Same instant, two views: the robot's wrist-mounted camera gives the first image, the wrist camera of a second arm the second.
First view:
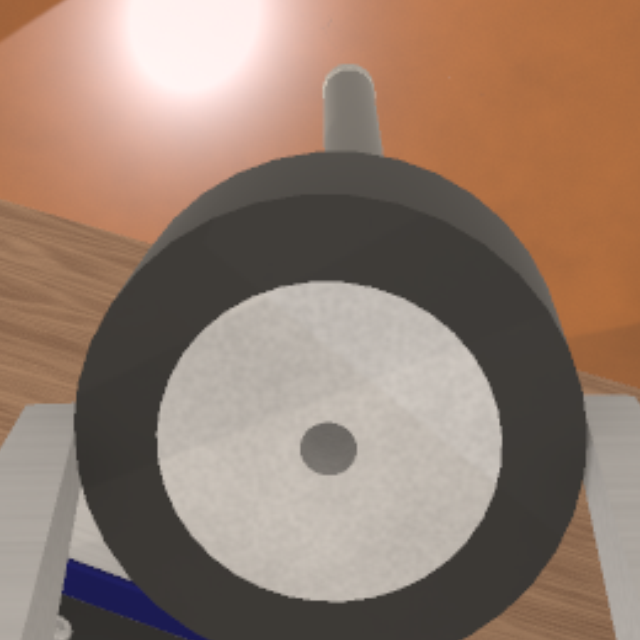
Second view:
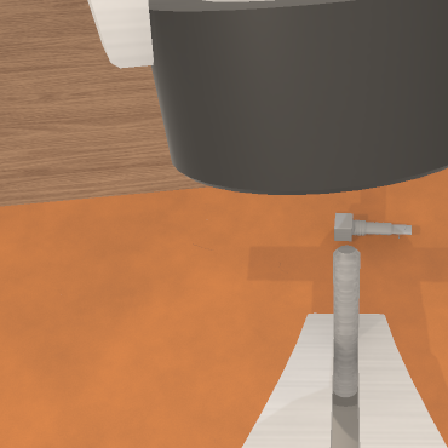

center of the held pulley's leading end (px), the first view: (338, 373)
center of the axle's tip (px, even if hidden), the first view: (365, 297)
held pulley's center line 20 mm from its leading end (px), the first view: (329, 445)
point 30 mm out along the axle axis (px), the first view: (373, 407)
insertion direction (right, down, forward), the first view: [-0.01, -0.45, 0.89]
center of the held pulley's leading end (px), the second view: (330, 141)
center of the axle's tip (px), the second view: (346, 249)
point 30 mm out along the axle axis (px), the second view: (348, 63)
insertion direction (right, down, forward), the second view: [-0.01, 0.83, 0.56]
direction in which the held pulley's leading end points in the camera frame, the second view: [0.08, 0.86, 0.51]
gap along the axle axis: 19.4 mm
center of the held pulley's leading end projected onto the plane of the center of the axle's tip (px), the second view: (331, 255)
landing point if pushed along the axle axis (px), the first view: (336, 306)
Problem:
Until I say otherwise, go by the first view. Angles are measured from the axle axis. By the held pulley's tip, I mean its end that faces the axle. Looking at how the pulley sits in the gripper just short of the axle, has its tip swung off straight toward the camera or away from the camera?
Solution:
Its tip has swung 5° away from the camera.
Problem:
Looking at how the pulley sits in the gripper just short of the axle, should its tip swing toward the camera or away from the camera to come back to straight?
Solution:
Its tip should swing 5° toward the camera.
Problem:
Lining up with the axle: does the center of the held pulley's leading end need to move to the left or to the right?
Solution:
right
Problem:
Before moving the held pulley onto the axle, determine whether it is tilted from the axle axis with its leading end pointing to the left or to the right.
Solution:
right
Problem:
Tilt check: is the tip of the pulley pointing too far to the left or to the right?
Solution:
right
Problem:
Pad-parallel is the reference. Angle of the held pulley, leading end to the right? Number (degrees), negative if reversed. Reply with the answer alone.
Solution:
3
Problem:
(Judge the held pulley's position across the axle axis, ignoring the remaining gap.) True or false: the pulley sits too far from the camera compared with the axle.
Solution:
True
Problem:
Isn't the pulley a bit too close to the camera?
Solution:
No
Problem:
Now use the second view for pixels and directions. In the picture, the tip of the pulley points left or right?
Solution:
right
